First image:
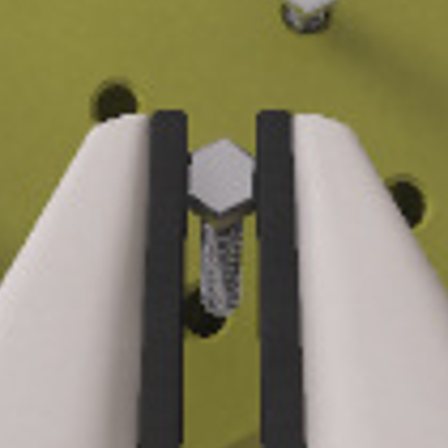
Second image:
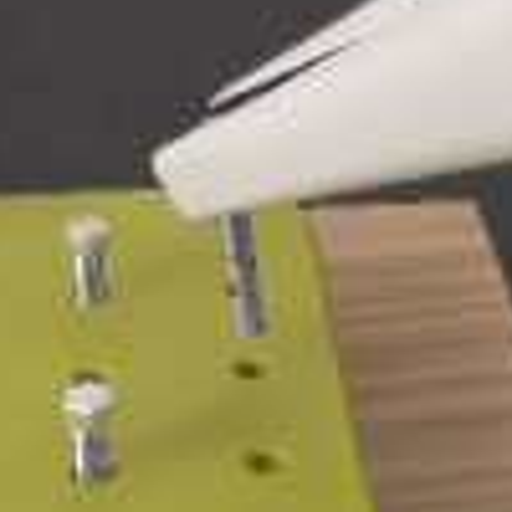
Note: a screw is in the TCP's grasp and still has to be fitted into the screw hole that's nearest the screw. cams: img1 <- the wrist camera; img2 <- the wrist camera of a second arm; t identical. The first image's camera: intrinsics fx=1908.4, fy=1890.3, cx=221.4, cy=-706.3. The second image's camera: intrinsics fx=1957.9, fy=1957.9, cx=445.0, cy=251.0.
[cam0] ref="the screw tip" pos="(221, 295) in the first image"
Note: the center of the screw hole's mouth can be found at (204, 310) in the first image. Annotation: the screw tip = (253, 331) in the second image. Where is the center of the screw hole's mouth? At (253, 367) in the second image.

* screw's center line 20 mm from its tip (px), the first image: (221, 194)
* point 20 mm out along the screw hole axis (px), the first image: (199, 256)
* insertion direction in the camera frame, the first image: [0.01, 0.61, 0.79]
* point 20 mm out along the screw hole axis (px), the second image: (249, 195)
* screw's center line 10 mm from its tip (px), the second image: (239, 244)
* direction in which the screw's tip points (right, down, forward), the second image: [0.10, 0.90, 0.43]
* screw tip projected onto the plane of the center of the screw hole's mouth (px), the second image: (253, 360)
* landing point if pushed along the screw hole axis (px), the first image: (221, 304)

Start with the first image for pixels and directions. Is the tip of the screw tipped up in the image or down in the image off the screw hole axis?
down

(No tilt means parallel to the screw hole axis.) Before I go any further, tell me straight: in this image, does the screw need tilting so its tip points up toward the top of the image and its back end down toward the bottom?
Yes

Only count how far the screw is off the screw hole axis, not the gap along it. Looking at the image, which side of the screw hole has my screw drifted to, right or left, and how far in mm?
Right, 1.3 mm
